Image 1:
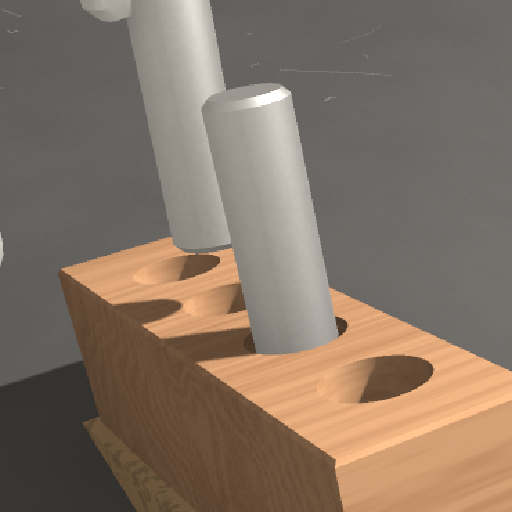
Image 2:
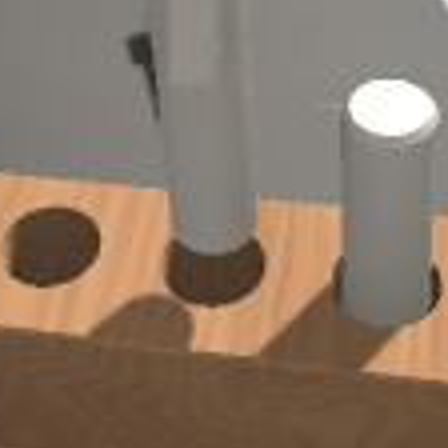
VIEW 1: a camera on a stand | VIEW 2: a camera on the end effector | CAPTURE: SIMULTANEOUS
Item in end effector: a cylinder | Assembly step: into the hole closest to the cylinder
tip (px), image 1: [213, 243]
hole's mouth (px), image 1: [230, 298]
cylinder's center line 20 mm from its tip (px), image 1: [186, 104]
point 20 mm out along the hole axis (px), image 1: [199, 166]
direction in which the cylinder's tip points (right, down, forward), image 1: [0.12, 0.89, 0.44]
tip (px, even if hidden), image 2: [214, 226]
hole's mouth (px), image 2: [212, 263]
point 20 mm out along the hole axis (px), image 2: [202, 161]
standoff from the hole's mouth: 9.0 mm
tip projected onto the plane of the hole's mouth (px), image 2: [219, 270]
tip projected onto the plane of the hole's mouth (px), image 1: [226, 301]
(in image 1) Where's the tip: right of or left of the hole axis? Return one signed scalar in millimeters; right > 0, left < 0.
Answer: -0.7
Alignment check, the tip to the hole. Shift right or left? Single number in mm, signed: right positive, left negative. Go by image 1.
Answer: 0.7
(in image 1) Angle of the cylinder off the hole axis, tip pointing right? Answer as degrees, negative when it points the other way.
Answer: -2
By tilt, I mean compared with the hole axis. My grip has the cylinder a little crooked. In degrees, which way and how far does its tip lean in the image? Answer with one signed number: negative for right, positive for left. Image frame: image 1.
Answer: 2°
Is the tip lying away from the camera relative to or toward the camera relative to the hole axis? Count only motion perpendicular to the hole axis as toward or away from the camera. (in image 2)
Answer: toward
